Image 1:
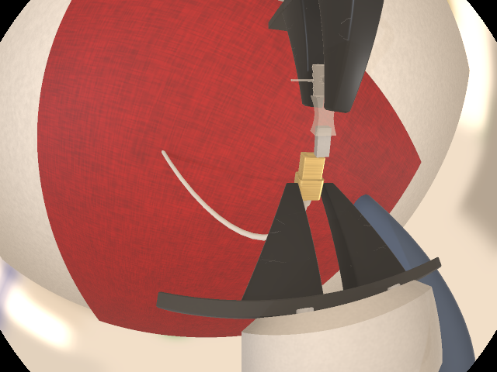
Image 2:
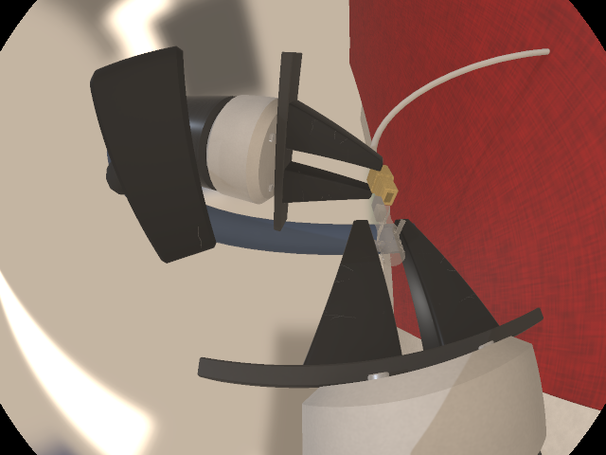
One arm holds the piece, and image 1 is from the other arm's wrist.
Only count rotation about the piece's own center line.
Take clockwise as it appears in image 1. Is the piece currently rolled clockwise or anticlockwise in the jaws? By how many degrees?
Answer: clockwise, 7 degrees
